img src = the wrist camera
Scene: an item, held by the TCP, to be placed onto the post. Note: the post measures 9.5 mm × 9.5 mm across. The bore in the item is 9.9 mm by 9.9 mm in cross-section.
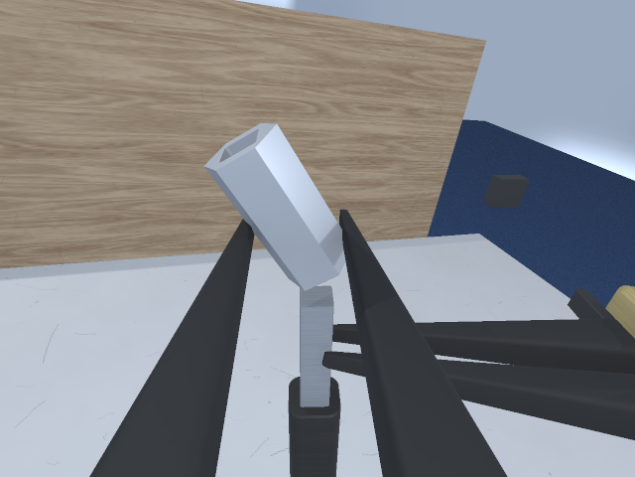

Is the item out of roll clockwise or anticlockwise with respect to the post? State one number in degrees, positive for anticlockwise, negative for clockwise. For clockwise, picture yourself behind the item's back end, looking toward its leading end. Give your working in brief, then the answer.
Across its leading end, its midline runs from (290, 278) to (351, 249)
Matched to the post, that would run from (290, 278) to (351, 249)
So it's rolled about 0°
Answer: 0

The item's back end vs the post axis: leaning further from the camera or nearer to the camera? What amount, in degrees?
nearer, 4°

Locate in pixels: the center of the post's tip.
(316, 296)

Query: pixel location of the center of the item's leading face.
(320, 264)

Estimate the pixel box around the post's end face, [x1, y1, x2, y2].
[299, 285, 334, 307]

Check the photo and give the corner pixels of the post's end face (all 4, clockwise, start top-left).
(299, 286), (331, 285), (334, 306), (299, 307)

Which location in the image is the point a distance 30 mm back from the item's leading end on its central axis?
(261, 176)

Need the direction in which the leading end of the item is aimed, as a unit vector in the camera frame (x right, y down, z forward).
[0.48, 0.73, 0.48]

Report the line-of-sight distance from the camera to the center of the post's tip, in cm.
12.3 cm

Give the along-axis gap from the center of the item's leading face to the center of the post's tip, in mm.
9.9 mm

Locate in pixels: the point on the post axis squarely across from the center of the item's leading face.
(316, 267)
